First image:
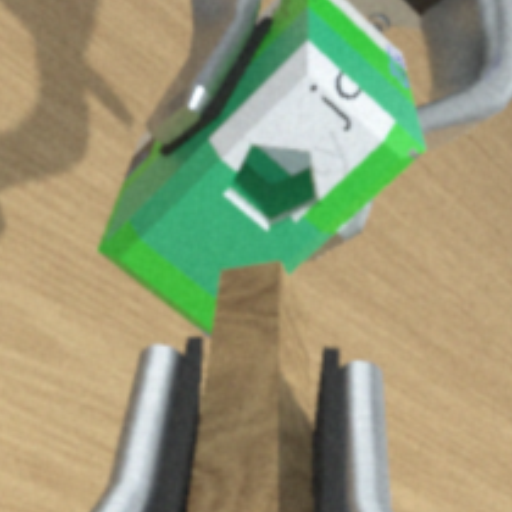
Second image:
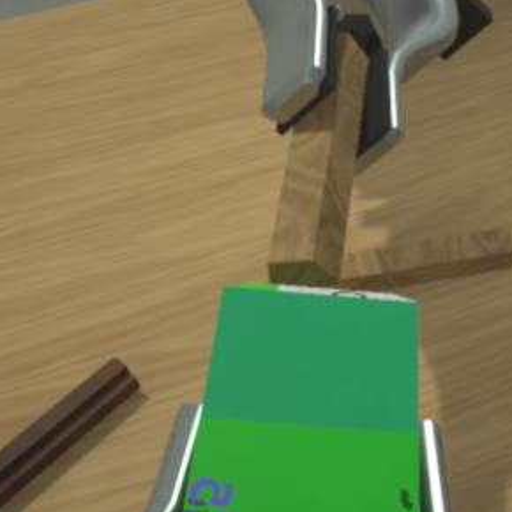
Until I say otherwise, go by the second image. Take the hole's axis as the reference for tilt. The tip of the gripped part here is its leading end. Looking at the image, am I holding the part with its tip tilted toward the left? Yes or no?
Yes
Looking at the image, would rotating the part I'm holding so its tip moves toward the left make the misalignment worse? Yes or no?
Yes
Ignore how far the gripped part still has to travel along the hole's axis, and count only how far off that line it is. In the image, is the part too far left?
Yes
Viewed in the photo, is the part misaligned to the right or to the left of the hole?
Left
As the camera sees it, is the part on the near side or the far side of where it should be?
the far side
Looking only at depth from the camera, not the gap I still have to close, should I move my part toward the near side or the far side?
Toward the near side.
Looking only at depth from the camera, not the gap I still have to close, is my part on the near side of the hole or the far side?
It's on the far side.
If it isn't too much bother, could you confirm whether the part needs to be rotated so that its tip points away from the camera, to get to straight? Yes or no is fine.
No
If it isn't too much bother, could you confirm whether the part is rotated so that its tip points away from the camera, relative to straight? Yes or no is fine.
Yes
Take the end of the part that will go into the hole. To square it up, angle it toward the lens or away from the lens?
Toward the lens
